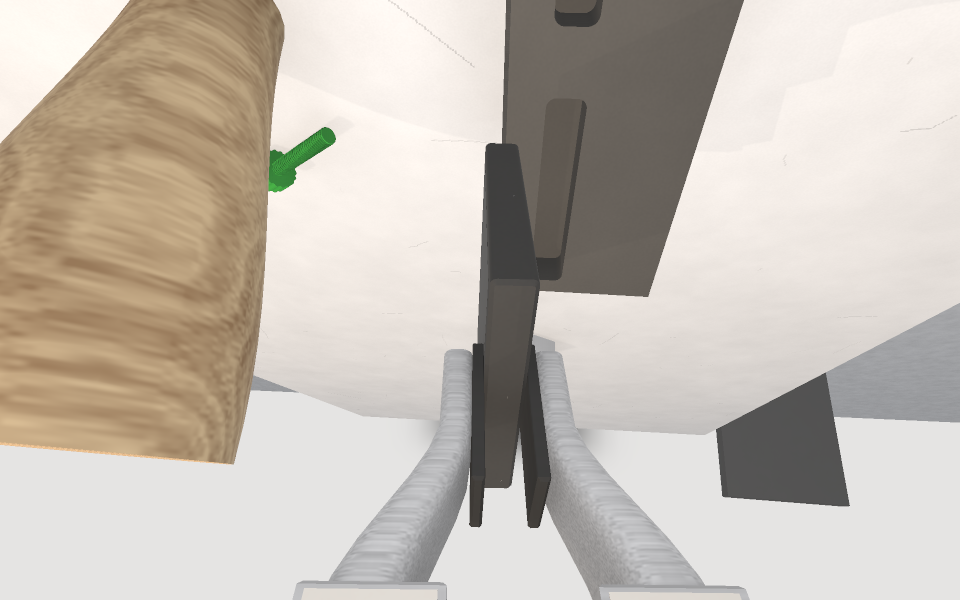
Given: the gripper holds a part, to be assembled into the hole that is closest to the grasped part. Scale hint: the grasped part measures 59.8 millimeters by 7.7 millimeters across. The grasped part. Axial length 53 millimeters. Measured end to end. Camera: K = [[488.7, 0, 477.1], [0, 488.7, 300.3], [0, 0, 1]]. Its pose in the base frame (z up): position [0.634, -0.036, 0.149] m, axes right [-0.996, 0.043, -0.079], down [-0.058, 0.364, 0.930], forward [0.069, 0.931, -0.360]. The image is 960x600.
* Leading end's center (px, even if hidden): x=495, y=249
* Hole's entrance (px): x=554, y=202
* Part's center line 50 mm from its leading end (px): x=502, y=394
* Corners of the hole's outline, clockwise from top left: x=546, y=98, x=588, y=99, x=561, y=280, x=530, y=279
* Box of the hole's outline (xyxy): [530, 98, 588, 280]
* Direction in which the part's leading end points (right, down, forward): [0.00, -0.64, 0.77]
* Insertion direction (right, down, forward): [0.09, -0.69, 0.72]
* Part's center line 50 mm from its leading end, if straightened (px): x=479, y=403
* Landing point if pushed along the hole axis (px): x=500, y=201

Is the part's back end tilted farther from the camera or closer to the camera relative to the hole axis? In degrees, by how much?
Closer, 3.6°

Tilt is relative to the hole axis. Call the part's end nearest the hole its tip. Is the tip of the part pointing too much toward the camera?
No

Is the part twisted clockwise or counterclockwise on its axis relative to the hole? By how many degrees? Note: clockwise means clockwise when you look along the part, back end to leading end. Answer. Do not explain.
Clockwise, 1.9°

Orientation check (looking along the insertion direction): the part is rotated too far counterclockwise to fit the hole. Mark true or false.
False

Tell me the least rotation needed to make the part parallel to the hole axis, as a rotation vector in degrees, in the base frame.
[-4, 5, 2]

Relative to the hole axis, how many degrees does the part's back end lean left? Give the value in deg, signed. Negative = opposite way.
-5.3

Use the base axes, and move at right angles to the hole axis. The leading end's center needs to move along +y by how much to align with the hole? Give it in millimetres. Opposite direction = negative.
0

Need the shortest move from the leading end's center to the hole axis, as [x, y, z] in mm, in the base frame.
[-16.7, -0.3, -0.1]

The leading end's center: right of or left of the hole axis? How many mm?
Left, 17 mm

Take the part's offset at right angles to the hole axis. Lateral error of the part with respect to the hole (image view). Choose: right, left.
Left

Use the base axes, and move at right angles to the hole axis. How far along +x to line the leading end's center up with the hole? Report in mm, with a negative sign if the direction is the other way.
-17
